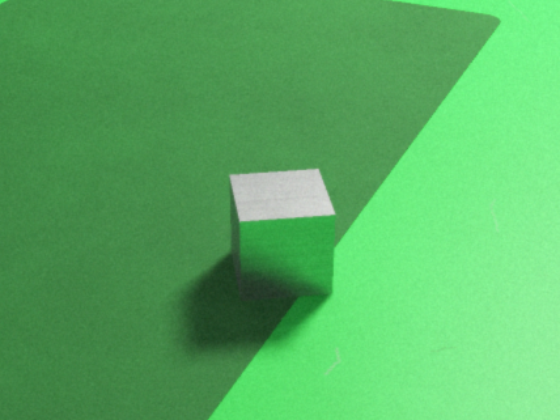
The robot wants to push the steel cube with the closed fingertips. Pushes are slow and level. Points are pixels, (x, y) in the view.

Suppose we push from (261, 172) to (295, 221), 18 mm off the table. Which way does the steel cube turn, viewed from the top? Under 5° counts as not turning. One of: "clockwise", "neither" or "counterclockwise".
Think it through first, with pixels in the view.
In the view, it goes mostly down.
The center of mass is at (280, 233). Projected to the push's height, it's at (280, 221).
The push's line passes right of the center of mass.
Pushing down, right of the center of mass, turns it clockwise.
Answer: clockwise
